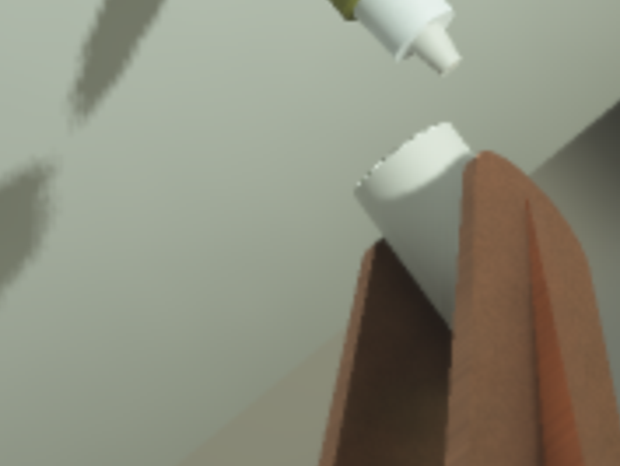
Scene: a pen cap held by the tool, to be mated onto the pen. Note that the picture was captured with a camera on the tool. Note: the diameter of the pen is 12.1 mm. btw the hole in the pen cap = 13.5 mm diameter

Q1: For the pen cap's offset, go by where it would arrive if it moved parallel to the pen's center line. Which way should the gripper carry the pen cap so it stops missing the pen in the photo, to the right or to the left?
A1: It should carry it to the right.
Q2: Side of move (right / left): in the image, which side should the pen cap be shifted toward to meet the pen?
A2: Right
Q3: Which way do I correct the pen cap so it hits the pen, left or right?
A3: right
